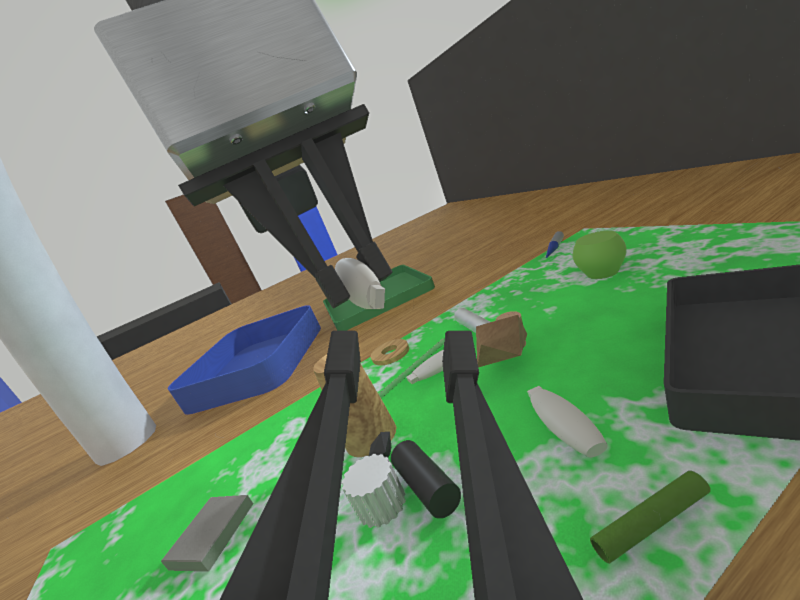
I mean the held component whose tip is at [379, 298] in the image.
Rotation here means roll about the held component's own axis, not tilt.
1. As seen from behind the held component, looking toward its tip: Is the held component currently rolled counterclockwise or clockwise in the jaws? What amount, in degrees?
counterclockwise, 28°
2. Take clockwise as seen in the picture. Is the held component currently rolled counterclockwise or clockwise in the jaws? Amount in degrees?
clockwise, 28°
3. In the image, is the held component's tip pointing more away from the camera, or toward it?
toward
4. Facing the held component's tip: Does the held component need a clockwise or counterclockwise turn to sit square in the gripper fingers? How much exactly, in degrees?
counterclockwise, 28°
